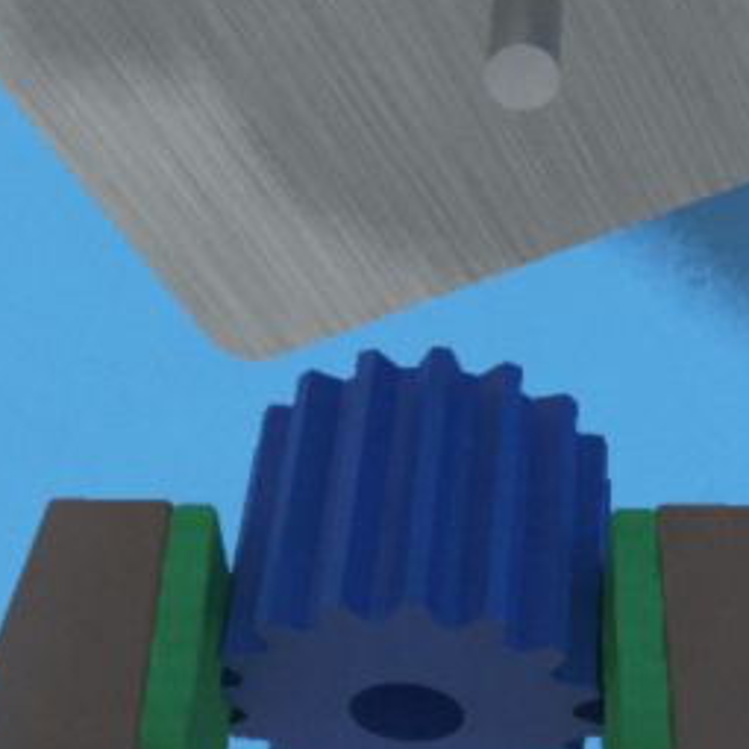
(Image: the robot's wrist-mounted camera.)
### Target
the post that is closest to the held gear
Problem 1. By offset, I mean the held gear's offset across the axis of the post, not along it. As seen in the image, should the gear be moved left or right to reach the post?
Right
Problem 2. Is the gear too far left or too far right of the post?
left
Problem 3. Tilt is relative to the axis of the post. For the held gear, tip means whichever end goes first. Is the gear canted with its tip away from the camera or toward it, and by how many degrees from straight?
Tip toward the camera, 6°
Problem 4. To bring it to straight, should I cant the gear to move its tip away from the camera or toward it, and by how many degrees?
Tip away from the camera, 6°
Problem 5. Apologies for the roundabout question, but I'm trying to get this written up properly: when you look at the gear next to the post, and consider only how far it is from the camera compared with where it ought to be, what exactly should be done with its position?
Move it closer to the camera
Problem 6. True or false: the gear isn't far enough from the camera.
False
